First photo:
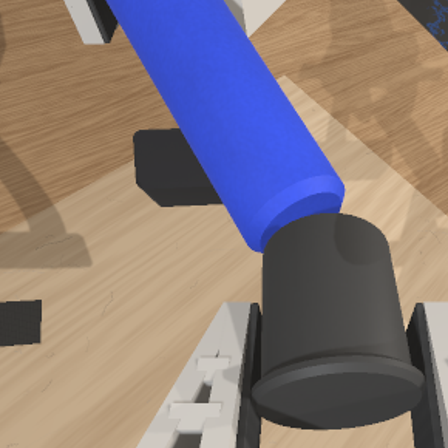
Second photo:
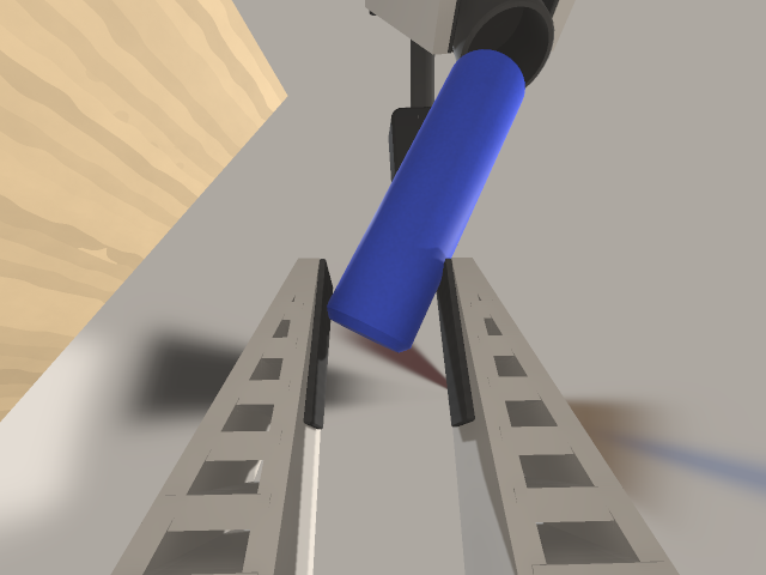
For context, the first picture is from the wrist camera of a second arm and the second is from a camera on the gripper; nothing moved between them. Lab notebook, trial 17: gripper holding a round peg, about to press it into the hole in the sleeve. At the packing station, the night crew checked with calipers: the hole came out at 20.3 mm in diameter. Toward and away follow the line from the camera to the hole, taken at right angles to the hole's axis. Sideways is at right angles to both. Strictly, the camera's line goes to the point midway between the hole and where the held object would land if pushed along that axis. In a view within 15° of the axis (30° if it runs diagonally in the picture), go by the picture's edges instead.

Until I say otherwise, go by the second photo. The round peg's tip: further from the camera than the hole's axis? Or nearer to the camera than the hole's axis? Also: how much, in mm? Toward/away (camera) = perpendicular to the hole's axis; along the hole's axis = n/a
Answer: 0.9 mm further
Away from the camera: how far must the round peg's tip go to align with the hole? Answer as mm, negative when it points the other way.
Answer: -0.9
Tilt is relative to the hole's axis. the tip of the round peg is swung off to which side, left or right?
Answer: right
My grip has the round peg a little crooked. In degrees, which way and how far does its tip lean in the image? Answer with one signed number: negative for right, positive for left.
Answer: -31°
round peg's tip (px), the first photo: [301, 225]
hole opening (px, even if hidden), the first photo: [326, 259]
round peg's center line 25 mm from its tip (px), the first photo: [236, 120]
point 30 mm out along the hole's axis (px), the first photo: [316, 153]
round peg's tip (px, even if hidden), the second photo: [487, 84]
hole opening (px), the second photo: [505, 57]
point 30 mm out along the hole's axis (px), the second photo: [535, 131]
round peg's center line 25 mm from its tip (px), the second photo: [449, 160]
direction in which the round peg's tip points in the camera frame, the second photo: [0.43, -0.88, 0.20]
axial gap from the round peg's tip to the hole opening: 4.4 mm
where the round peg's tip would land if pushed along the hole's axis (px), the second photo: [484, 75]
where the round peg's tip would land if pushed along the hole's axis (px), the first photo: [302, 244]
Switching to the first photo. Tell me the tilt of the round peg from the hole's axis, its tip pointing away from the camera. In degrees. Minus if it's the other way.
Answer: 17
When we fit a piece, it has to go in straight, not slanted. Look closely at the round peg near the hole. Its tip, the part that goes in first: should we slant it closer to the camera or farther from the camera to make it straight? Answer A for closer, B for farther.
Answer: A
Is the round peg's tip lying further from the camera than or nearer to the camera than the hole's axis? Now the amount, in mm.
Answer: 4.3 mm nearer
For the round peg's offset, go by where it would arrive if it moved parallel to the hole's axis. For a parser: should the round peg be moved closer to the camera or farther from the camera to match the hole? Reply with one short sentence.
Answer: It should be moved farther from the camera.
